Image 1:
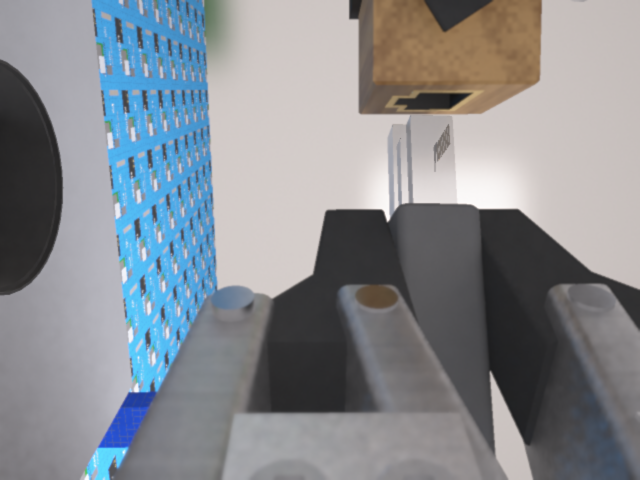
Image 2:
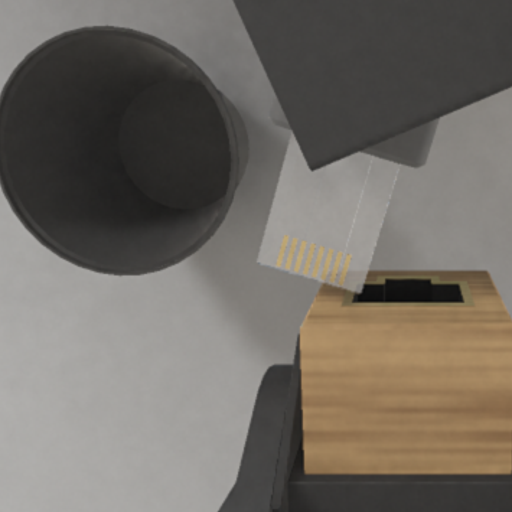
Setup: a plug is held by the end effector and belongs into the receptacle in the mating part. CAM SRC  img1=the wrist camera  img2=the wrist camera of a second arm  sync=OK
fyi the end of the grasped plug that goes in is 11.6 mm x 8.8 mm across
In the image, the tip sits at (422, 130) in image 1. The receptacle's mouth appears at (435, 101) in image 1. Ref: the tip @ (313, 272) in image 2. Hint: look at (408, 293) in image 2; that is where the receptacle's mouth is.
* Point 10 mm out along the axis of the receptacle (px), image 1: (435, 171)
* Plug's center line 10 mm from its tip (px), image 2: (337, 187)
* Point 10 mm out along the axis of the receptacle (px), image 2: (408, 206)
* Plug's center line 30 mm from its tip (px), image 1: (430, 312)
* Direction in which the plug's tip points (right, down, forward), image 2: [-0.29, 0.94, 0.17]
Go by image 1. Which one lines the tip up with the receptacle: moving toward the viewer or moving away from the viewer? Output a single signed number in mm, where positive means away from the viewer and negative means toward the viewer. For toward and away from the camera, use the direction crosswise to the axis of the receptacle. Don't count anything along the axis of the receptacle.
-11
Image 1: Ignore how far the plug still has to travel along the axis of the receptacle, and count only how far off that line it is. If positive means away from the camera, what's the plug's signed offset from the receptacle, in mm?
+11 mm
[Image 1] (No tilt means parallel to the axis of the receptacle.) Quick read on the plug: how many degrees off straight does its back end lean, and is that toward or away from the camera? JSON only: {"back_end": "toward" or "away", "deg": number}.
{"back_end": "toward", "deg": 17}
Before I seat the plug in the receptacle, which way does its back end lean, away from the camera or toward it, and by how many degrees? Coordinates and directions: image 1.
Toward the camera, by 17 degrees.
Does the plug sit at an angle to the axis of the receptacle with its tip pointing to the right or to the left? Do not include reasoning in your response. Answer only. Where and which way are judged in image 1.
Left
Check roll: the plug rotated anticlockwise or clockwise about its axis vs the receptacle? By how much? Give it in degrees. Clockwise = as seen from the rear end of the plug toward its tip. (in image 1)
Clockwise, 1 degree
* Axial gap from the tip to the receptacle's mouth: 3 mm
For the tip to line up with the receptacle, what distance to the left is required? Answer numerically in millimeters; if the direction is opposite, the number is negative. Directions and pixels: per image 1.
-2
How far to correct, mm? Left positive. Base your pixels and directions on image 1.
-2 mm
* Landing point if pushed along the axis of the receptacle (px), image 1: (422, 114)
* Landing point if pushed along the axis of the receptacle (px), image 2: (314, 294)
